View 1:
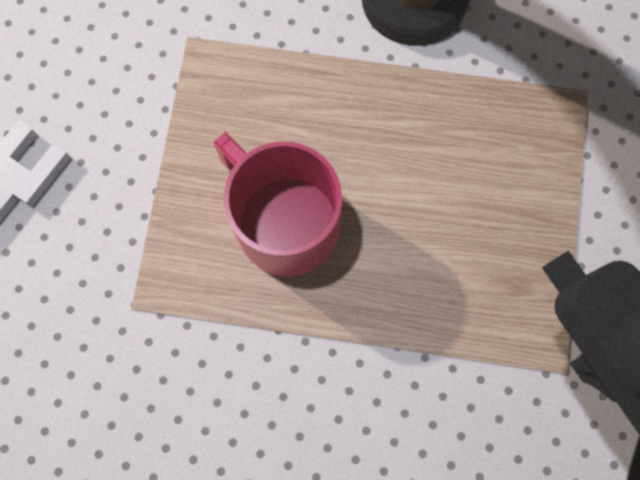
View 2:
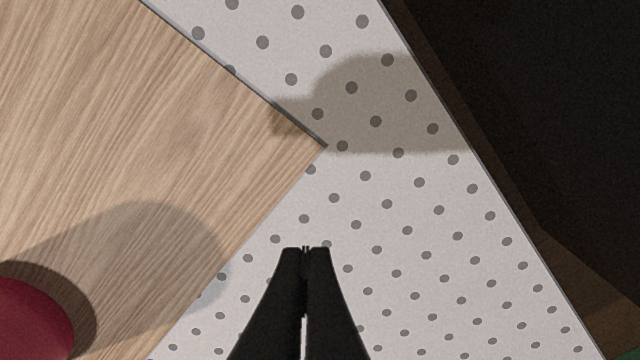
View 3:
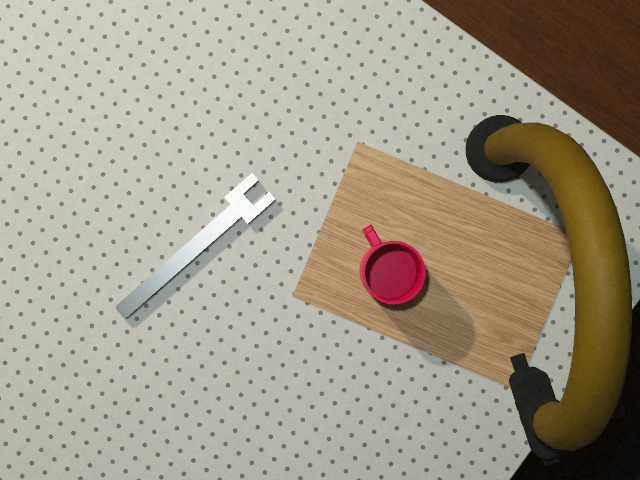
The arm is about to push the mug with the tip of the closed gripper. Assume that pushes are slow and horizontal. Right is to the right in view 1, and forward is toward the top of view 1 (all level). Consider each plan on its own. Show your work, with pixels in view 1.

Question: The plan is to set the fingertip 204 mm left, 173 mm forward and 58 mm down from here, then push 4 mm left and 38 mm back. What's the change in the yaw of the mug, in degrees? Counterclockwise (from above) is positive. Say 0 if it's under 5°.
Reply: Center of mass: [280, 209]
Path: [272, 142] to [266, 190]
Looking along the push, its line passes 13 mm right of the center of mass.
Pushing on the right turns it counterclockwise.
Answer: 23

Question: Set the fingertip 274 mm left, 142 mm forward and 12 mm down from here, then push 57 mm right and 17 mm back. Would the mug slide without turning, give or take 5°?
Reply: Center of mass: [280, 209]
Path: [167, 162] to [248, 185]
The line of the push goes through the center of mass.
That leaves almost no lever to turn it.
Answer: Yes.

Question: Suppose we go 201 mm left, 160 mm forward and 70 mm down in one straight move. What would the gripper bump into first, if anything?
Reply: Path of the gripper's tip: [584, 367] to [277, 164]
Height above the table: 87 mm to 17 mm
After 181 mm, a finger hits the mug at [341, 203].
Answer: The mug
